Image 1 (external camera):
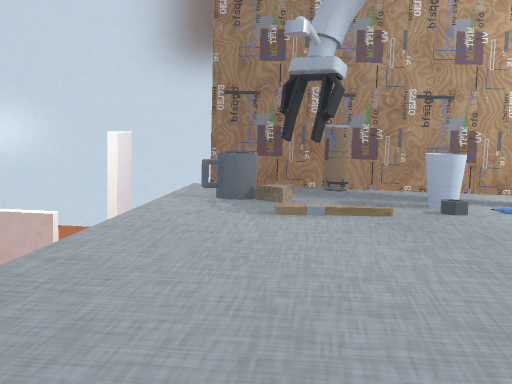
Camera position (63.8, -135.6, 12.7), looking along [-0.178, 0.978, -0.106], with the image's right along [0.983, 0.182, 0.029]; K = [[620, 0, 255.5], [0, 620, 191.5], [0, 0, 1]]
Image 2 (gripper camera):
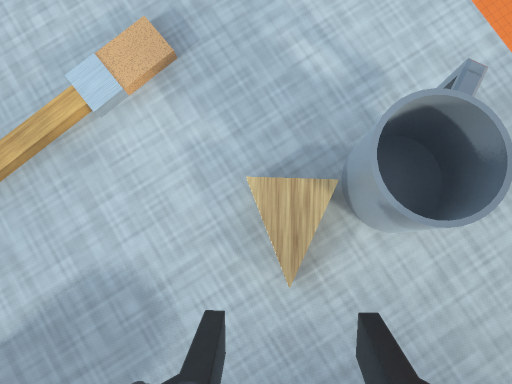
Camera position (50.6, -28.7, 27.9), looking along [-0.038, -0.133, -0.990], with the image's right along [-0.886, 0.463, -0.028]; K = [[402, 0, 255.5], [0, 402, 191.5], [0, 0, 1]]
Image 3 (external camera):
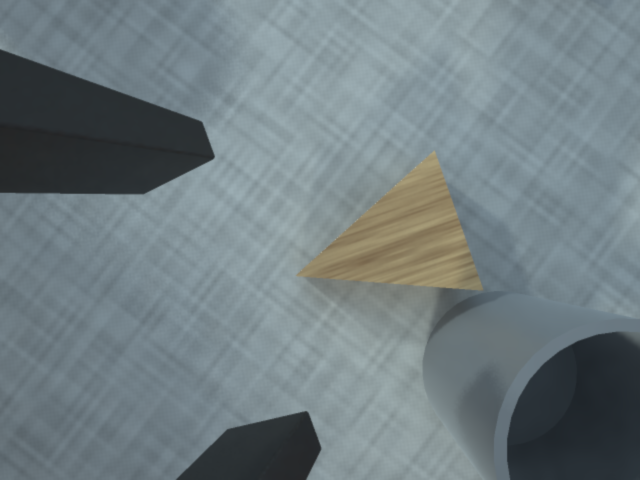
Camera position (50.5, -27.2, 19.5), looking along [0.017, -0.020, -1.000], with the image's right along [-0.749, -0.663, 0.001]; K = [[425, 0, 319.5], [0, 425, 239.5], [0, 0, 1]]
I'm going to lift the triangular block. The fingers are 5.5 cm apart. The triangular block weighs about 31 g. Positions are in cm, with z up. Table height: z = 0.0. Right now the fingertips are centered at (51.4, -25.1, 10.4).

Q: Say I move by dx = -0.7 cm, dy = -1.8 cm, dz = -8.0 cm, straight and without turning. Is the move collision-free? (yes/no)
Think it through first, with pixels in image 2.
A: Path of the gripper's tip: (290, 334) to (280, 274)
Height above the table: 10.4 cm to 2.4 cm
Nothing is in the way.
Answer: yes

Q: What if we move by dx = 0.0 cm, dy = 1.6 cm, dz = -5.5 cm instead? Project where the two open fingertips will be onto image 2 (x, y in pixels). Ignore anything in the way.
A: (248, 337) and (348, 339)

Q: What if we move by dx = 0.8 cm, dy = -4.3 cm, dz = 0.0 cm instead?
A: (165, 250) and (291, 251)
